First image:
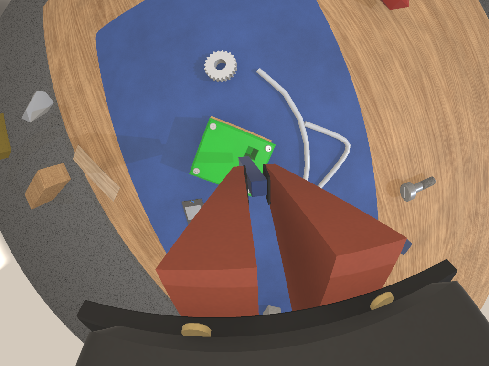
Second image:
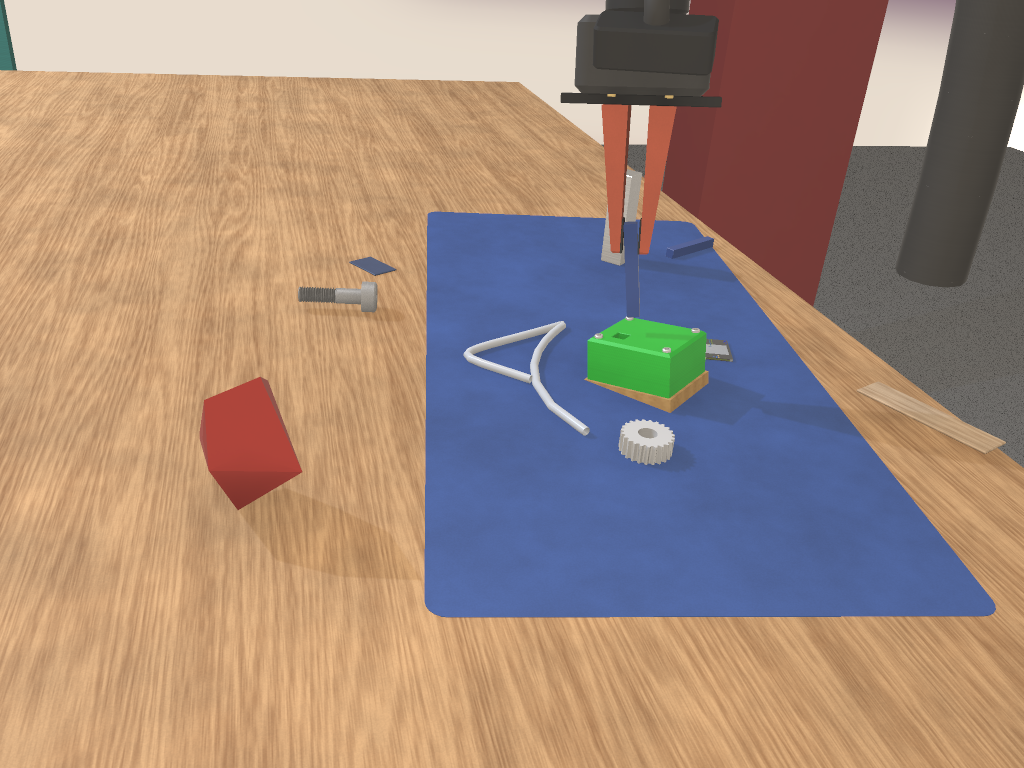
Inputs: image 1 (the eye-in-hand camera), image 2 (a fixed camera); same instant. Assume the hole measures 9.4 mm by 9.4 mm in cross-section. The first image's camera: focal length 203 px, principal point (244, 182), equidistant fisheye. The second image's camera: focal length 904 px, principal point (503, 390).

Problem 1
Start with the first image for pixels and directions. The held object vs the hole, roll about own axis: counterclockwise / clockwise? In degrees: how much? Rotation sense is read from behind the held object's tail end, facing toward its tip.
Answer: 27 degrees counterclockwise
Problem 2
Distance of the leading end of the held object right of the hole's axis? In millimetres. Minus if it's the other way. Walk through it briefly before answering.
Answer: Tip at (243, 161), hole at (251, 153)
Gap along the axis ≈ 13.0 mm
Pushed straight in, it lands at (242, 158)
Its miss has a component of 8.8 px left
Scale that way ≈ 1.17 px/mm
Offset = 8.8 / 1.17 = 7.5 mm
Answer: -7.5
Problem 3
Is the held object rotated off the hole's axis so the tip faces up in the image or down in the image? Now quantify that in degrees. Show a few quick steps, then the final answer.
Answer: Tip at (243, 161)
50 mm back along its center line: (255, 181)
If it were straight, that would be at (251, 179)
The difference has a component of 2.0 px down in the image
At about 1.72 px/mm, that's 2.0 / 1.72 = 1.2 mm
Its tail end leans asin(1.2 / 50) = 1° that way, so its tip points up in the image
Answer: 1 degree up
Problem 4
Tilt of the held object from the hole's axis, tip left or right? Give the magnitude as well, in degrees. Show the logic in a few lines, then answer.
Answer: Tip at (243, 161)
50 mm back along its center line: (255, 181)
If it were straight, that would be at (251, 179)
The difference has a component of 4.4 px right
At about 1.79 px/mm, that's 4.4 / 1.79 = 2.5 mm
Its tail end leans asin(2.5 / 50) = 3° that way, so its tip points left
Answer: 3 degrees left
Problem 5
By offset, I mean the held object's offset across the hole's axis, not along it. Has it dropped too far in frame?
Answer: Yes
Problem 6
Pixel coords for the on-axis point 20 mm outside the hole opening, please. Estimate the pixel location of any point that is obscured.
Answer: (254, 157)
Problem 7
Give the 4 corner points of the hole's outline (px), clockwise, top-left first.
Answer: (248, 146), (258, 150), (254, 160), (244, 156)
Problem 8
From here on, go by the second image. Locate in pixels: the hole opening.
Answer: (621, 335)
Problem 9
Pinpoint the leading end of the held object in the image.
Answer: (633, 315)
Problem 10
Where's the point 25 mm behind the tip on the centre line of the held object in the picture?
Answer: (632, 278)
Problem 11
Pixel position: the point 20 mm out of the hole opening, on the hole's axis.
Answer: (621, 307)
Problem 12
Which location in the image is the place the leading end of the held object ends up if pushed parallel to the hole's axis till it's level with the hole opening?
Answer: (633, 334)
